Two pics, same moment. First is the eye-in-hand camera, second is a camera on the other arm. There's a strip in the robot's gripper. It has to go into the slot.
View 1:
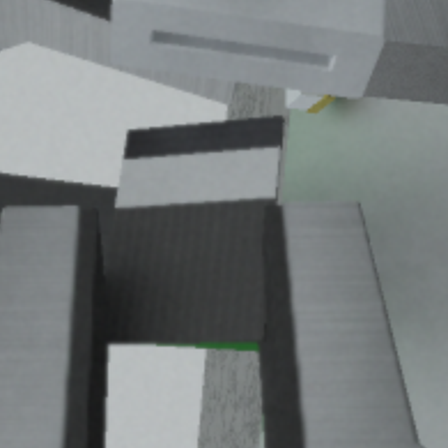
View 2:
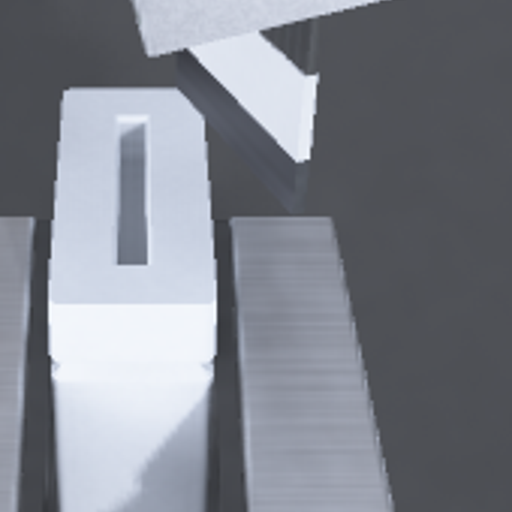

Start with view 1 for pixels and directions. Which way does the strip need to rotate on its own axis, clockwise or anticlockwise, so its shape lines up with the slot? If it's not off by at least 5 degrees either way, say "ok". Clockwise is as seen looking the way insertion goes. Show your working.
Across its leading end, its midline runs from (128, 131) to (283, 117)
Matched to the slot, that would run from (123, 113) to (284, 136)
So it's rolled about 23° anticlockwise
=> Clockwise
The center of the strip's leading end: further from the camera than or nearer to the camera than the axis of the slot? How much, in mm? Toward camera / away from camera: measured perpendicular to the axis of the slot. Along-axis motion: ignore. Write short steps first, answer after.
View 1: leading end at (204, 124), slot at (242, 50)
View 2: leading end at (236, 145), slot at (132, 185)
Let g be the gap along the axis, d the offset away from view 1's camera, and s the offset to the right in view 1
s ≈ -3.2 mm
In view 1 it looks 8.3 mm out along the axis: 0.79 g + 0.61 d + 0.01 s = 8.3
In view 2 it looks 7.1 mm across the axis (right is positive): 1.0 d - 0.05 s = 7.1
Solving: g = 5.2 mm, d = 6.9 mm
=> 6.9 mm further
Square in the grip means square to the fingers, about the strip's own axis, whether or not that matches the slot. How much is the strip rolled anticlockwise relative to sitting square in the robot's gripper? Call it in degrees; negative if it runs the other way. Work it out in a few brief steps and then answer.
Across its leading end, its midline runs from (128, 131) to (283, 117)
Square in the fingers, that would run from (123, 117) to (285, 132)
So it's rolled about 18° anticlockwise
=> 18
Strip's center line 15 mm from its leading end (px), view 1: (189, 246)
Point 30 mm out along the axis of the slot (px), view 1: (215, 309)
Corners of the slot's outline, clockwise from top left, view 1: (154, 32), (333, 57), (329, 69), (152, 44)
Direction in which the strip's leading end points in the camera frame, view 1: [0.12, -0.90, 0.42]
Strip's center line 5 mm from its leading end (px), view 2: (239, 81)
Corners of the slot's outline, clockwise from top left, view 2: (119, 118), (145, 118), (147, 262), (117, 262)
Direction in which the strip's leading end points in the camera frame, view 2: [0.00, 0.77, 0.63]
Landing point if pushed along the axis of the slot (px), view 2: (232, 207)
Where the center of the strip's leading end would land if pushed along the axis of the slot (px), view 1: (208, 86)
